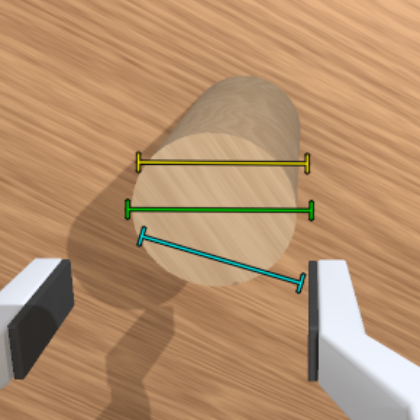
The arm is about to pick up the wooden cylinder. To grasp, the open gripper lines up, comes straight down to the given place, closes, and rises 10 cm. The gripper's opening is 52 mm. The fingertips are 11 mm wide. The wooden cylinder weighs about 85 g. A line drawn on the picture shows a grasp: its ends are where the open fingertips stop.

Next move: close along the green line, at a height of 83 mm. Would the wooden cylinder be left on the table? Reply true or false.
false
